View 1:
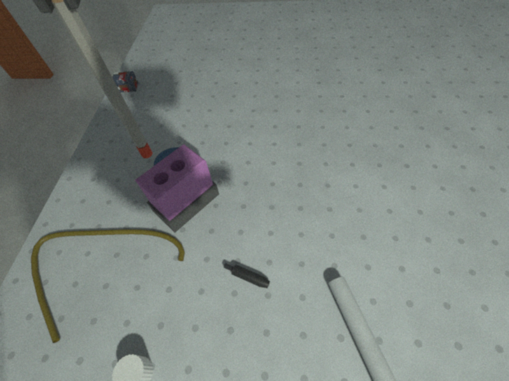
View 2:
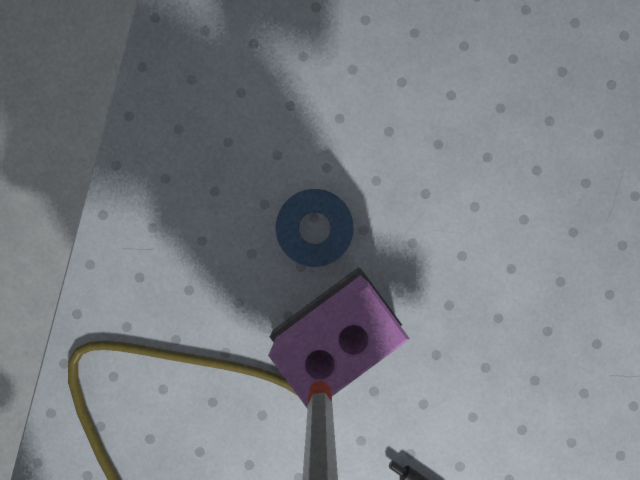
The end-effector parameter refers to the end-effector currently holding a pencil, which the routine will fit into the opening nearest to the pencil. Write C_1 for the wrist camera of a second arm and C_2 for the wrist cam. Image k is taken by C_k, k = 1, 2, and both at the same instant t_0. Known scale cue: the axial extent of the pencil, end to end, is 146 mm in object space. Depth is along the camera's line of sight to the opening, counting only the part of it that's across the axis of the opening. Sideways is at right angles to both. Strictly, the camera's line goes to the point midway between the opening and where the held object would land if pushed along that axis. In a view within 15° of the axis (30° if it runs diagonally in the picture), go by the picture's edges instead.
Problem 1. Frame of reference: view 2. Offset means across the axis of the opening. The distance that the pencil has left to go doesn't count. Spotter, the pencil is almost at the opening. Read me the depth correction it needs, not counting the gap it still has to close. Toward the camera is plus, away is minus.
+1.4 mm
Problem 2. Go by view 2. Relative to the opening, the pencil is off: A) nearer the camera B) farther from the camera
B
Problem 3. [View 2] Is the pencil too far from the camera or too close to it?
Too far from the camera, by 1.4 mm.
